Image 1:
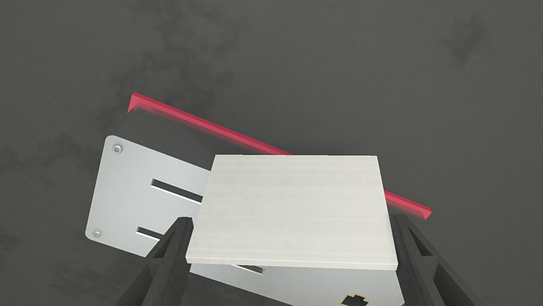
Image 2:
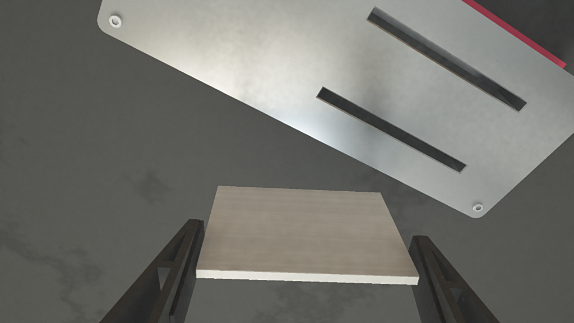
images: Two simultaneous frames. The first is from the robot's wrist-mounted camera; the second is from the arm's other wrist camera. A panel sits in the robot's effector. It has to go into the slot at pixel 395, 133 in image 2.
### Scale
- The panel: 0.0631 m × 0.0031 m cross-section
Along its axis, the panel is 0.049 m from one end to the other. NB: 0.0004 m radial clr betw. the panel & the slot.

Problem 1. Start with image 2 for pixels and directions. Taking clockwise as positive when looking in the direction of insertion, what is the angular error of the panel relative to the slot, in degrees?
-25.6°
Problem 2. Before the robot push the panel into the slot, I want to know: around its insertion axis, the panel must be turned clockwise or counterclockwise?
Clockwise
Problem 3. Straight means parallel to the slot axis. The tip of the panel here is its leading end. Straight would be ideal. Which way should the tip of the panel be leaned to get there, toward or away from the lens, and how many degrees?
Toward the lens, 7.6°
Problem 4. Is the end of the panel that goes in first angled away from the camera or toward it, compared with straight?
away
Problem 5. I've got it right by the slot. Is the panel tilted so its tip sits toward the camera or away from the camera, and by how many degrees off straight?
Tip away from the camera, 7.6°
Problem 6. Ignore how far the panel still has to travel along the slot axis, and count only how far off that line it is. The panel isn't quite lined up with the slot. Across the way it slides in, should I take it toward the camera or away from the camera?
toward
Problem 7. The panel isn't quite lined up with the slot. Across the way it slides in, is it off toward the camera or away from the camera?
away
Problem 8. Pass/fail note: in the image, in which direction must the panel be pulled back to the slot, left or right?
Right
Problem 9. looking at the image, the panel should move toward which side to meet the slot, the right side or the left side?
the right side
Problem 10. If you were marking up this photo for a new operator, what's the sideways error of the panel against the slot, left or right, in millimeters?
Left, 39.0 mm
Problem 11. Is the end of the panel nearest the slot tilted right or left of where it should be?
left
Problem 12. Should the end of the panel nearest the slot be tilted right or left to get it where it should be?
right
